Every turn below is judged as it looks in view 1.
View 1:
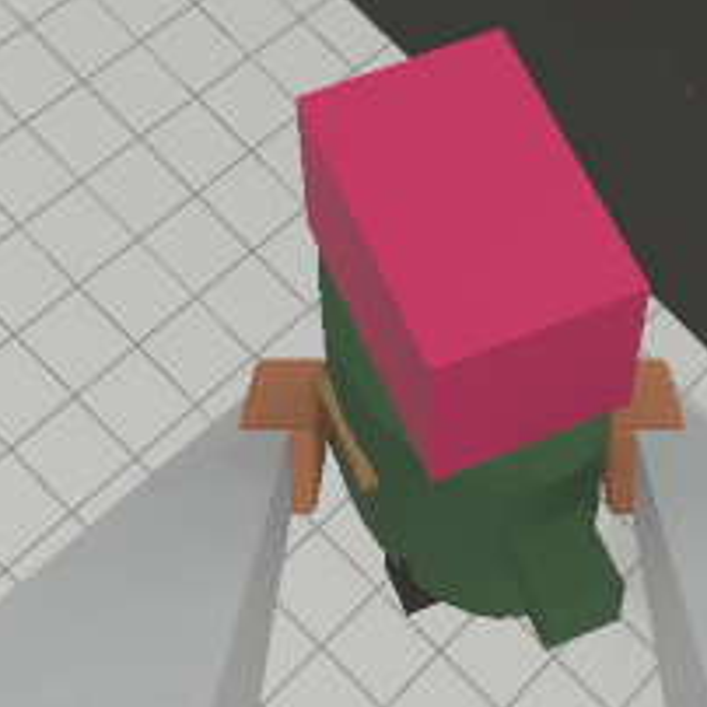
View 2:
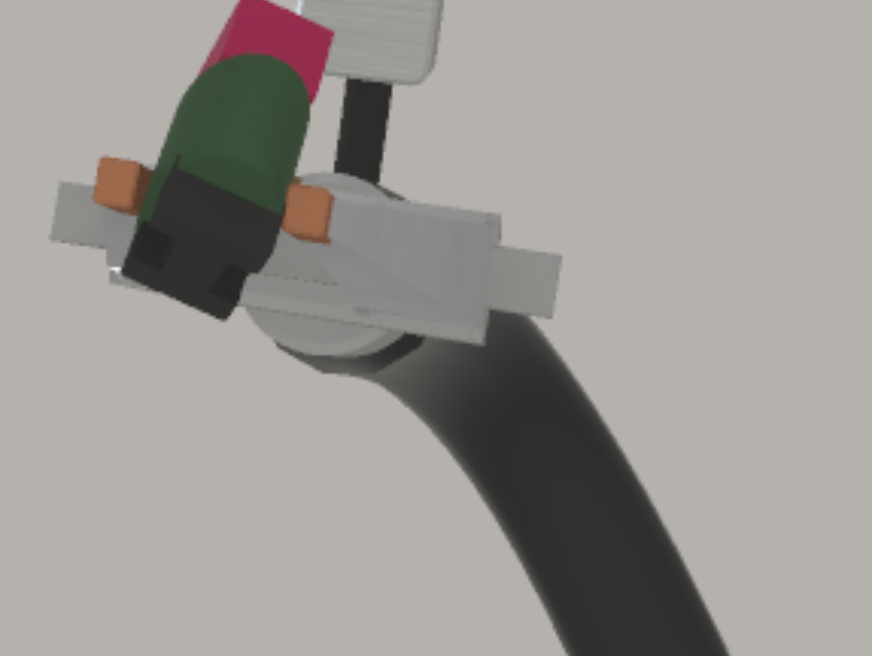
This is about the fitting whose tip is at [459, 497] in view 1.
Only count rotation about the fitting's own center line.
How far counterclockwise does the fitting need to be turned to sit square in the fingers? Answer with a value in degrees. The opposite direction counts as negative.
-24
